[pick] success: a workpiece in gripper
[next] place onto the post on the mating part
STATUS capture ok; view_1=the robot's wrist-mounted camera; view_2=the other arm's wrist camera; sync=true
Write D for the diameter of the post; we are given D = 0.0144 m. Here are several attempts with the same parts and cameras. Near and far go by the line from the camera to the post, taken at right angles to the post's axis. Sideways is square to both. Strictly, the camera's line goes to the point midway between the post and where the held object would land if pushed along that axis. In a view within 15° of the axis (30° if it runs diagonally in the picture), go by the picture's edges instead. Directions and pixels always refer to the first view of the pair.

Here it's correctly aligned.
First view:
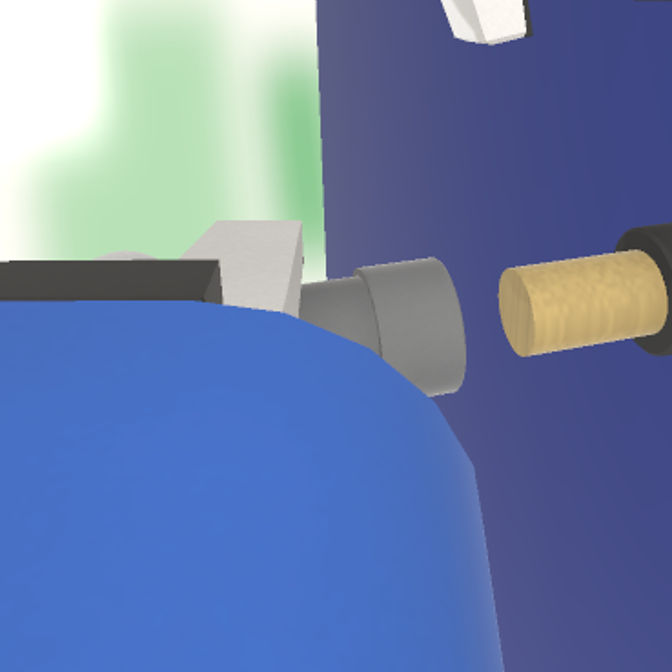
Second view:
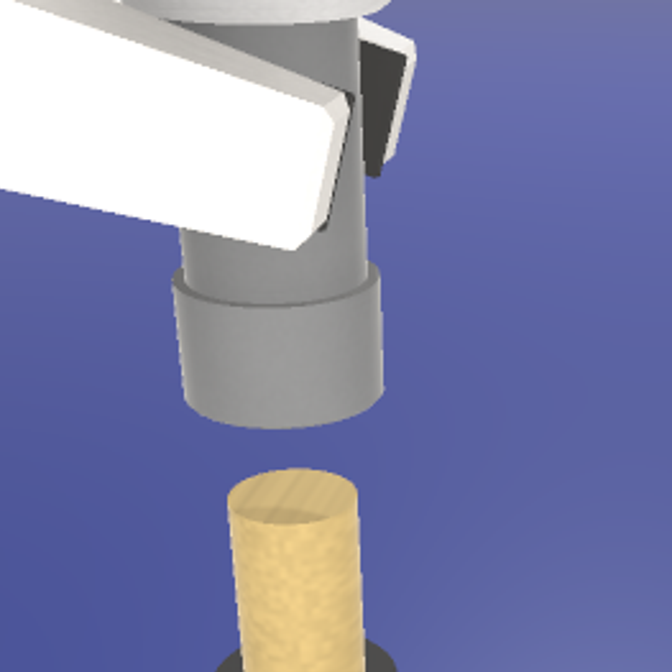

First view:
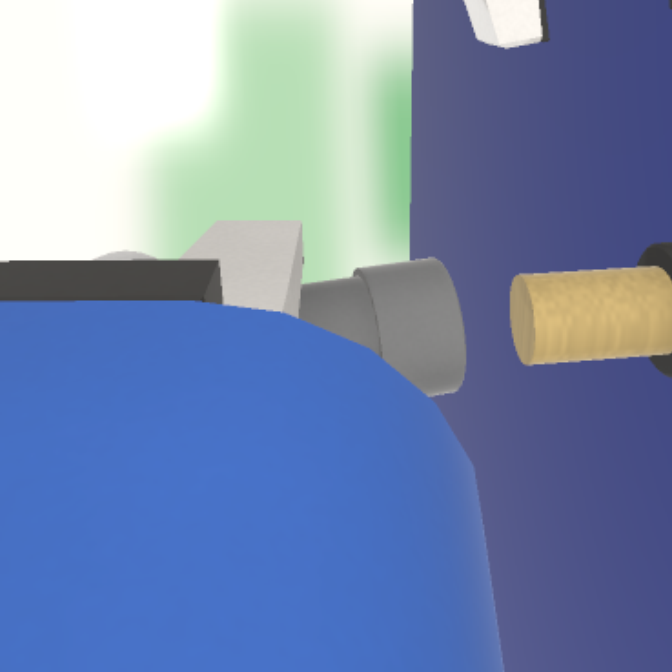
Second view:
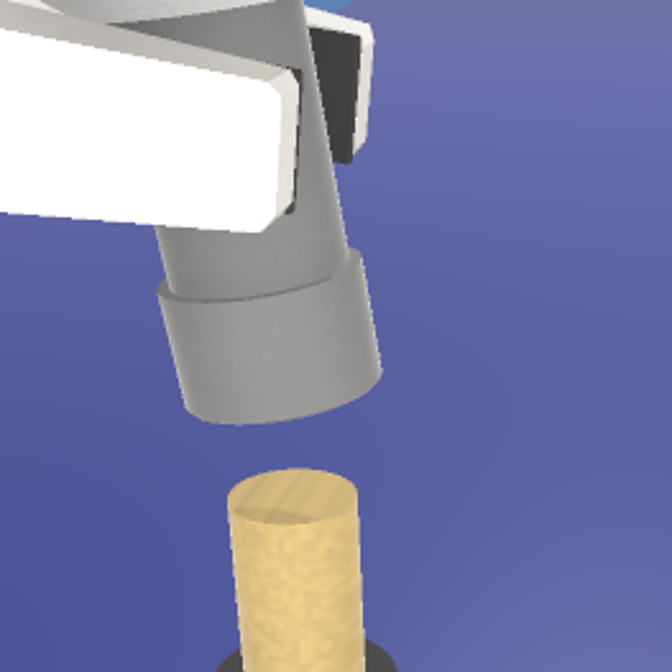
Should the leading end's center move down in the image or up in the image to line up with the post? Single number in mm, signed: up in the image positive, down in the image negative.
-0.2

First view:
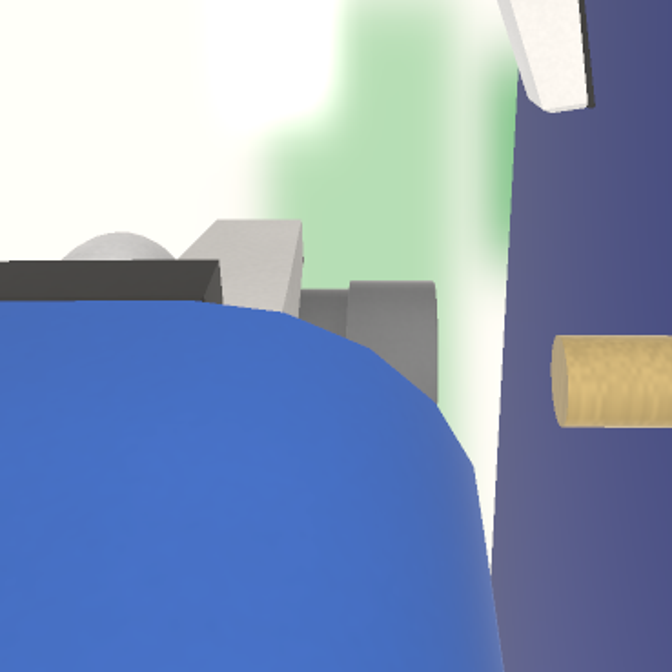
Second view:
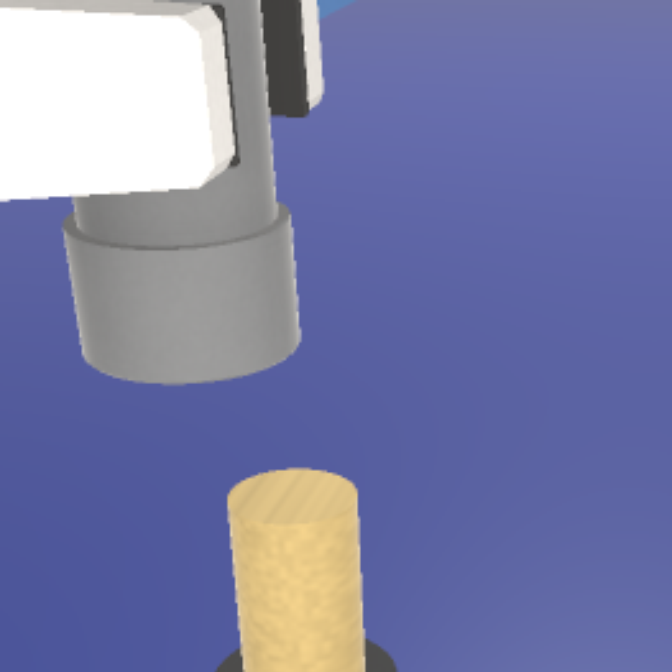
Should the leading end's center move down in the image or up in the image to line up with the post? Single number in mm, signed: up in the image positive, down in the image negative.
-4.2

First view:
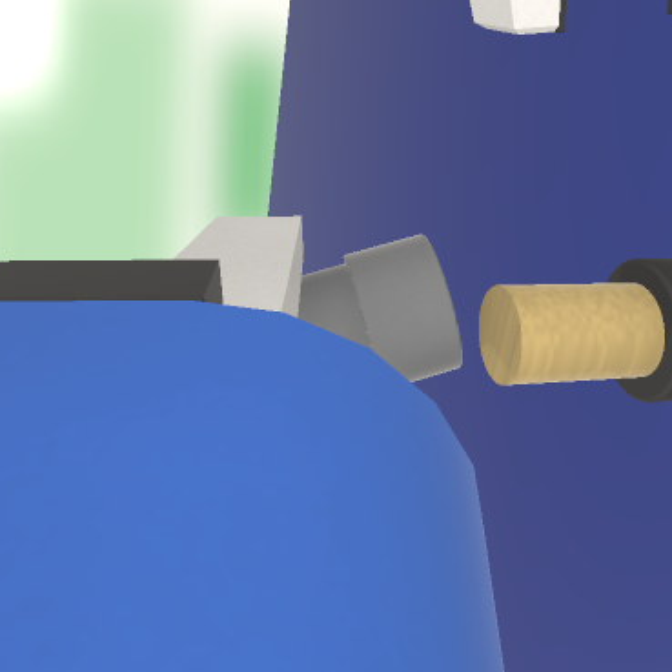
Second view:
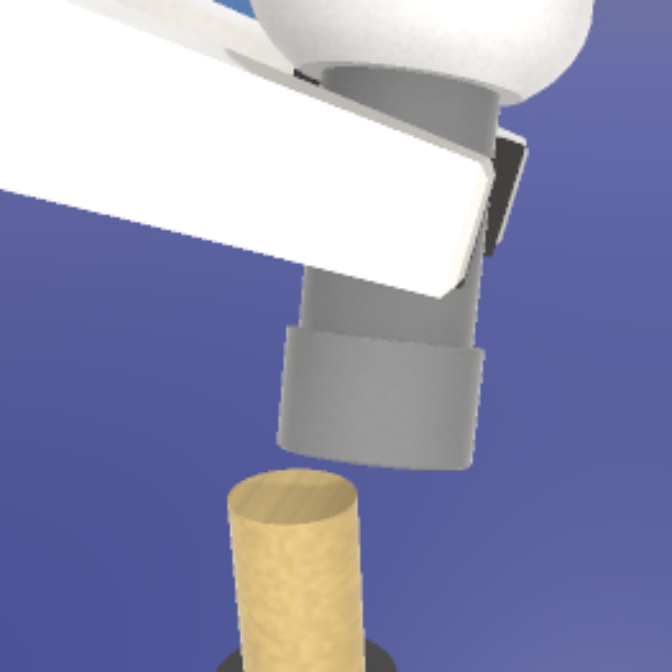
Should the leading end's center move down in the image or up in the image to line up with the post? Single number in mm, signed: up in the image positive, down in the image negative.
-5.4

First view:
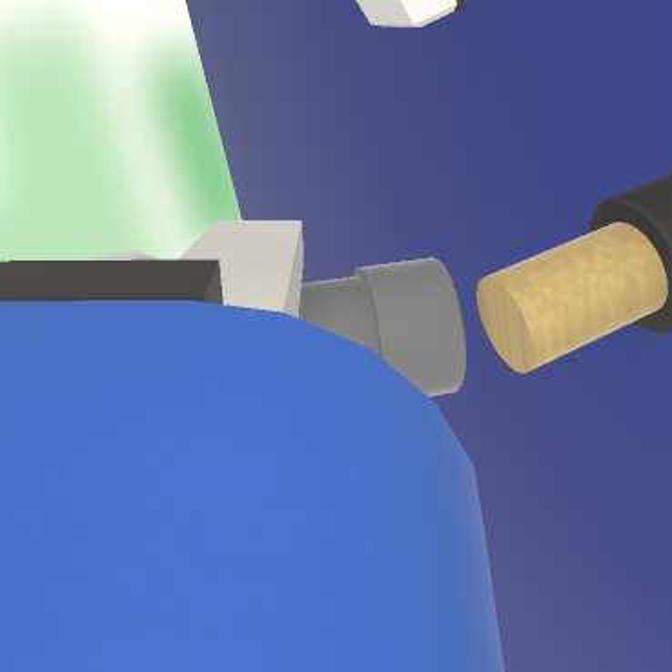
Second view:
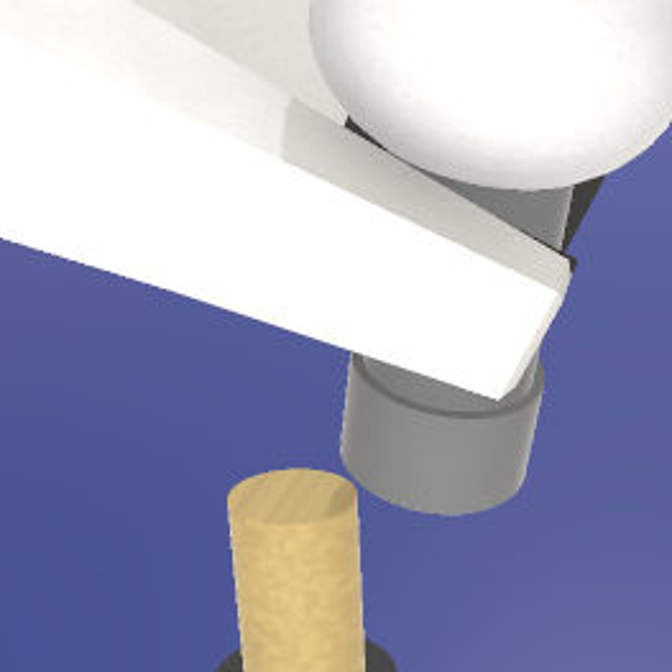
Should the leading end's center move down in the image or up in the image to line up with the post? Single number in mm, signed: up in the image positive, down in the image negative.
-3.7
